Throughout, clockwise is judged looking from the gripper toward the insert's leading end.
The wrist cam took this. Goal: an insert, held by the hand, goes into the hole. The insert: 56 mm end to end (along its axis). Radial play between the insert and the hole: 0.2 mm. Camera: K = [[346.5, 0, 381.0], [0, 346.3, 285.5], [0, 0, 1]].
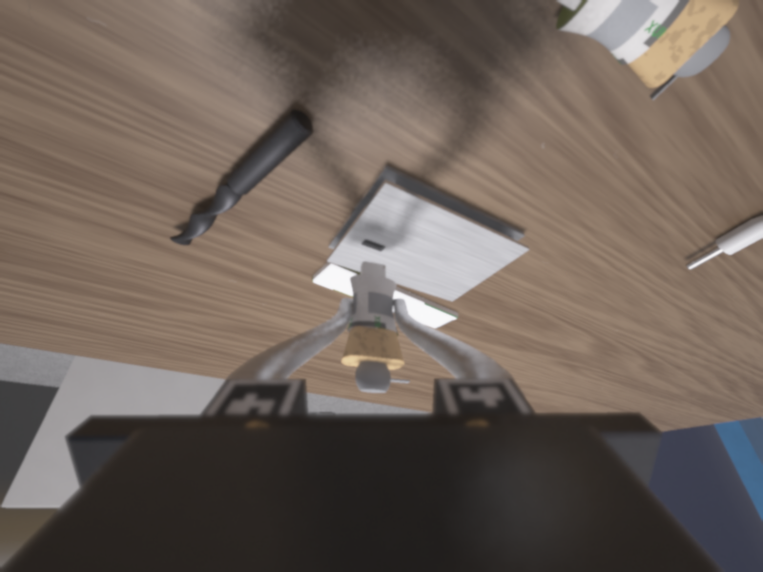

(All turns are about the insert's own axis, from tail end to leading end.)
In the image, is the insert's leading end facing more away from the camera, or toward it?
away

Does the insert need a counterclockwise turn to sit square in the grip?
yes
